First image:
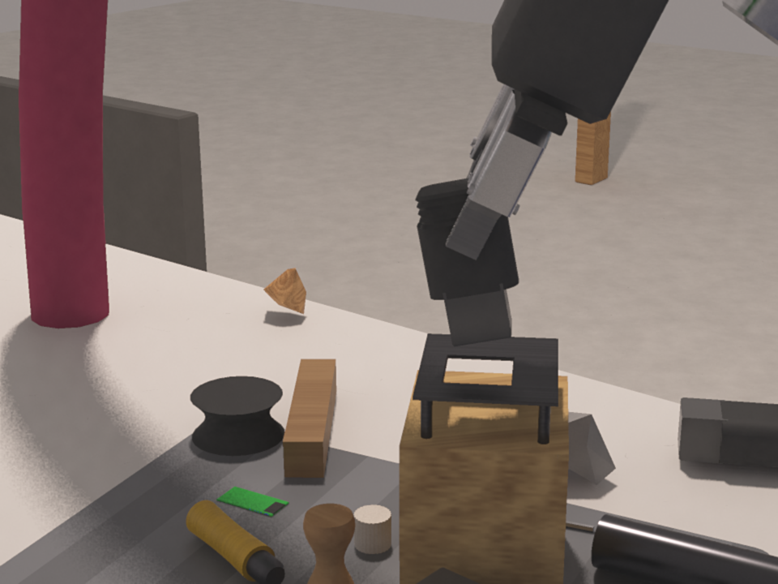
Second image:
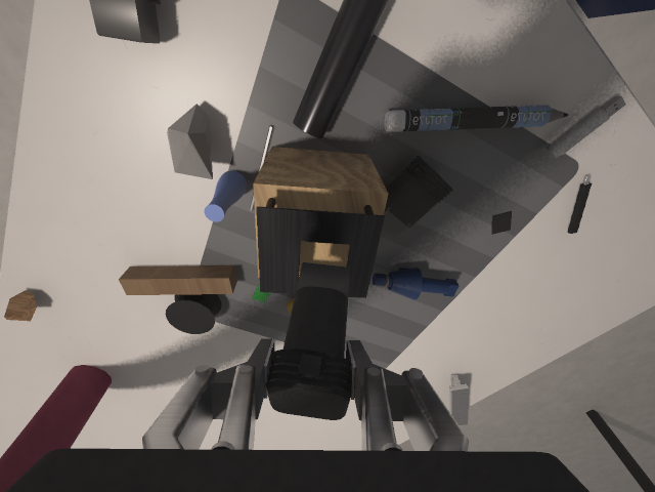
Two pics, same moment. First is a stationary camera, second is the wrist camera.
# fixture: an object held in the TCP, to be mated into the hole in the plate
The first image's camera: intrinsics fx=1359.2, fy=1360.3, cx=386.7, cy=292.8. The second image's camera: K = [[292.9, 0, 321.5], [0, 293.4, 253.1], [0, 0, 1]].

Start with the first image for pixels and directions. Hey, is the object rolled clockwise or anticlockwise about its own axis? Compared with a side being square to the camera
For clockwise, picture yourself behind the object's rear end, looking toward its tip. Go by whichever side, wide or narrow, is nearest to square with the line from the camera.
Clockwise
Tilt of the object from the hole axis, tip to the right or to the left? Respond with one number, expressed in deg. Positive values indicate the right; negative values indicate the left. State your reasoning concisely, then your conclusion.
Tip at [483, 334]
50 mm back along its center line: [462, 222]
If it were straight, that would be at [485, 223]
The difference has a component of 22.8 px to the left
At about 2.38 px/mm, that's 22.8 / 2.38 = 9.6 mm
Its rear end leans asin(9.6 / 50) = 11° that way, so its tip points to the right
Answer: +11
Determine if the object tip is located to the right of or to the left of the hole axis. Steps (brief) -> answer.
Tip at [483, 334], hole at [478, 369]
Gap along the axis ≈ 16.8 mm
Pushed straight in, it lands at [482, 370]
Its miss has a component of 3.5 px to the right
Scale that way ≈ 2.3 px/mm
Offset = 3.5 / 2.3 = 1.5 mm
Answer: Right
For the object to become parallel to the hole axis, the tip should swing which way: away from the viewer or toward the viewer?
Away
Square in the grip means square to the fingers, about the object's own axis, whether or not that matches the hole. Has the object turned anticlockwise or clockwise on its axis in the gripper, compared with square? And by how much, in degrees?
0°
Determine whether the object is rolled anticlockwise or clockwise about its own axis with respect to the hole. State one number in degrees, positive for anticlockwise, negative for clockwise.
+2
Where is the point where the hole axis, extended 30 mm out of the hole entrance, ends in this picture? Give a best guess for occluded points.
[480, 305]
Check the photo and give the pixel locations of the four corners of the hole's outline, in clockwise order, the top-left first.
[448, 355], [513, 357], [511, 384], [443, 381]
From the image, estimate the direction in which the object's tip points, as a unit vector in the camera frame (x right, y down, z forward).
[0.19, 0.96, 0.21]
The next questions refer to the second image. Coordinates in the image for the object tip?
[325, 279]
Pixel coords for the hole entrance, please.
[323, 263]
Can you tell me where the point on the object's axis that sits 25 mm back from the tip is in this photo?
[319, 317]
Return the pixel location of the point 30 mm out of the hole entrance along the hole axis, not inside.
[324, 297]
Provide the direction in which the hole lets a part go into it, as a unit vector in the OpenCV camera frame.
[-0.01, -0.56, 0.83]
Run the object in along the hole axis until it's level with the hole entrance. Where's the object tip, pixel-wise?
[324, 261]
